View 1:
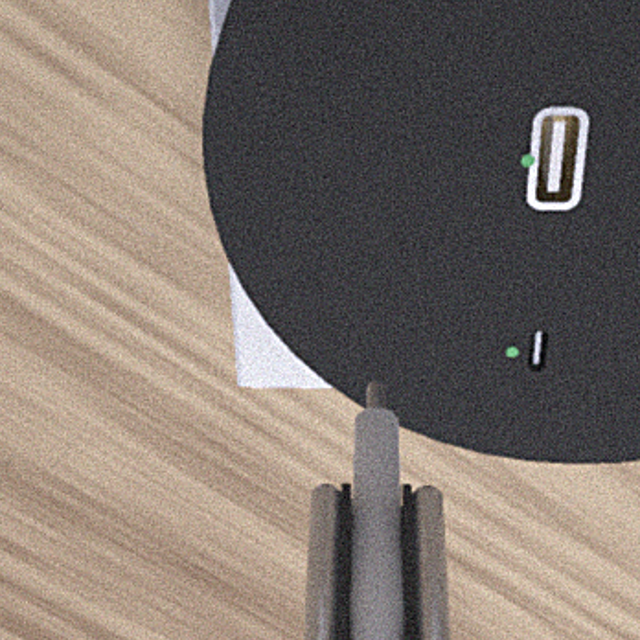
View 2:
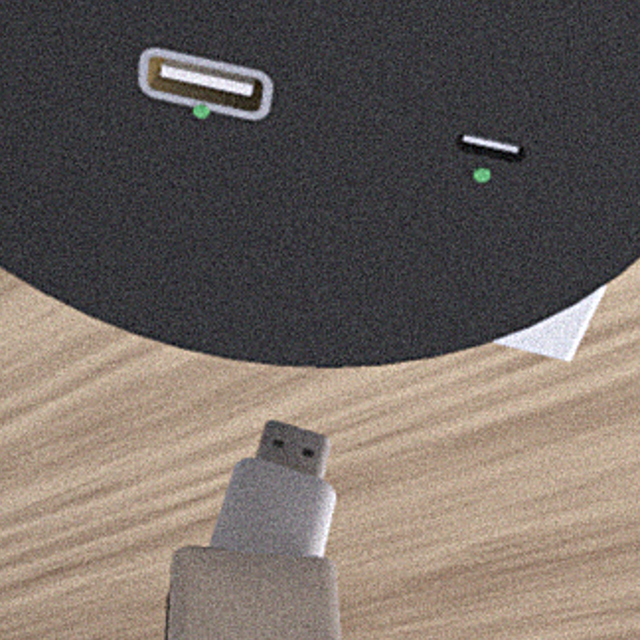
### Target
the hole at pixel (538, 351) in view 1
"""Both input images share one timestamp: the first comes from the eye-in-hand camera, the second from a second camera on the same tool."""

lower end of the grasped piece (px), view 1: [376, 404]
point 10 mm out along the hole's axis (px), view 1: [547, 394]
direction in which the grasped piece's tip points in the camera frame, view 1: [0.05, -0.41, 0.91]
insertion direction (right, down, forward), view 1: [0.05, -0.45, 0.89]
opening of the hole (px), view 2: [490, 148]
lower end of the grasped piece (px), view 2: [298, 432]
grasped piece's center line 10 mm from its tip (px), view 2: [279, 502]
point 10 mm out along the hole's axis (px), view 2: [487, 200]
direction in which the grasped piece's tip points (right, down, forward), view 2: [0.30, -0.59, 0.75]
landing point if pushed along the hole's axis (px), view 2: [333, 266]
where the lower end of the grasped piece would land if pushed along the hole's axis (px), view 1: [376, 274]
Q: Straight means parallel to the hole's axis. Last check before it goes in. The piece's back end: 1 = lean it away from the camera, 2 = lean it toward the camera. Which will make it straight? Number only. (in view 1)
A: 1
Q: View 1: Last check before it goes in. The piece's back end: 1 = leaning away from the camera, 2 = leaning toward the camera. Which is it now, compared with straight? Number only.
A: 2
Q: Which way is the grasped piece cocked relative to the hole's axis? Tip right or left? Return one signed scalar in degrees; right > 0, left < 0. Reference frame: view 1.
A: 0
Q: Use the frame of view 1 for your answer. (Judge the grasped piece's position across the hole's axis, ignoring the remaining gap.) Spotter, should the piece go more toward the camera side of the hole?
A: No
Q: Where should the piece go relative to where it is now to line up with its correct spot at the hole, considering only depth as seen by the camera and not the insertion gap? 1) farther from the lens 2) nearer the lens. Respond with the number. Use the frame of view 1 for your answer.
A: 1
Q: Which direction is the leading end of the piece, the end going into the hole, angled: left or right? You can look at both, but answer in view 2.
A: right
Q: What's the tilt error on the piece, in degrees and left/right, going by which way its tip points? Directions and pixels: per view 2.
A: 3° right
